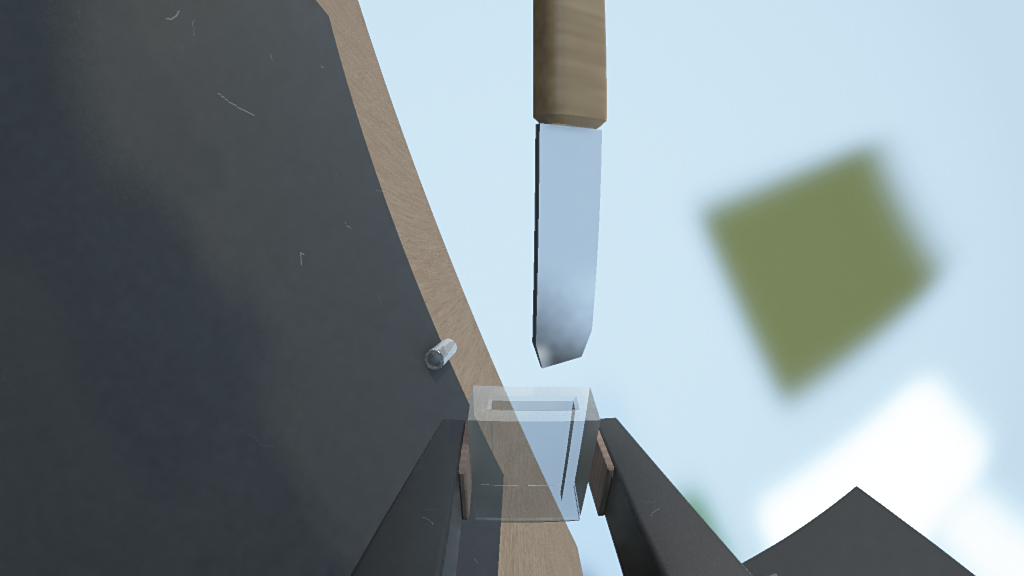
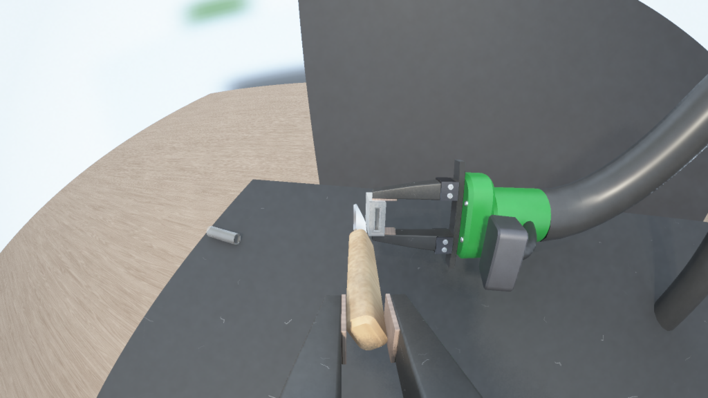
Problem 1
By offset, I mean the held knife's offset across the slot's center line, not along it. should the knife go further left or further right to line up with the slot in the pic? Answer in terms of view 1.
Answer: further left
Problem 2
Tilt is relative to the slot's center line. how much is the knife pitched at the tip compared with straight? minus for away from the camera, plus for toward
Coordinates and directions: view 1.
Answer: +2°
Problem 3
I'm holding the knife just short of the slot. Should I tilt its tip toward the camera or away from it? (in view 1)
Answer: Away from the camera.
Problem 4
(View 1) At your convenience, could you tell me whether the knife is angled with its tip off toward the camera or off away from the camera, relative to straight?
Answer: Toward
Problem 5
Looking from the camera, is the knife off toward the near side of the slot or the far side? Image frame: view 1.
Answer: Far side
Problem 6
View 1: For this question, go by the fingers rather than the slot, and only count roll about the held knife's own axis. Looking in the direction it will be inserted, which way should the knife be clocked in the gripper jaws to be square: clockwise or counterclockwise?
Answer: Clockwise
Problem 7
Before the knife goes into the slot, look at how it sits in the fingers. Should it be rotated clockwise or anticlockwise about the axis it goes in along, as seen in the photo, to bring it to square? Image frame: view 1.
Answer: It should be rotated clockwise.
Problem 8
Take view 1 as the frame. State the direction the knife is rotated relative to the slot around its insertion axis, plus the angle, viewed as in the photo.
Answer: counterclockwise, 28°
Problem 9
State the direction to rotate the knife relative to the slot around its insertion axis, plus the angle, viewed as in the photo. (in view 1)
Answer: clockwise, 28°
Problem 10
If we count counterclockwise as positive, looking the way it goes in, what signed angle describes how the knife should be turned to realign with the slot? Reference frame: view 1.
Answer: -28°
